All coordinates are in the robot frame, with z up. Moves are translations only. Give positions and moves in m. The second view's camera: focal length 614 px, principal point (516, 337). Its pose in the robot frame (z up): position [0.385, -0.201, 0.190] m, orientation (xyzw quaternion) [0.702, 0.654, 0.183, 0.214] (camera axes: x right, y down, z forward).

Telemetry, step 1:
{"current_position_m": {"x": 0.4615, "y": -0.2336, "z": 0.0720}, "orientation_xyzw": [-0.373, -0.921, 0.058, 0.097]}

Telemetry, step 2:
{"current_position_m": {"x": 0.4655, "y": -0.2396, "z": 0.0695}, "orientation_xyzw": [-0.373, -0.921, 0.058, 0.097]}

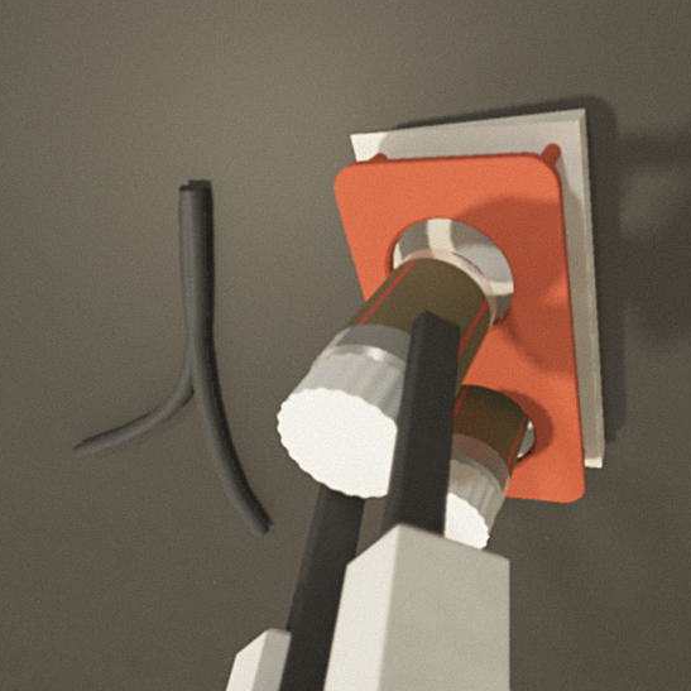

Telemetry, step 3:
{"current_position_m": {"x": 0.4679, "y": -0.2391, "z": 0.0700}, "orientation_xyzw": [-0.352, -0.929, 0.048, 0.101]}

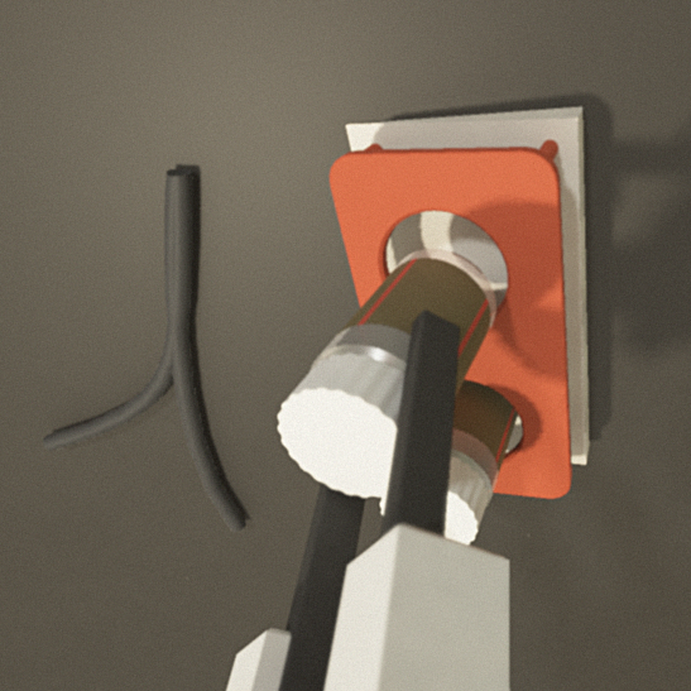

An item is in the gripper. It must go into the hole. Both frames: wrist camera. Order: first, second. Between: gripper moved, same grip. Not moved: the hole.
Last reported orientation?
[-0.352, -0.929, 0.048, 0.101]

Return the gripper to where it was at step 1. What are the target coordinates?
{"x": 0.4615, "y": -0.2336, "z": 0.0720}
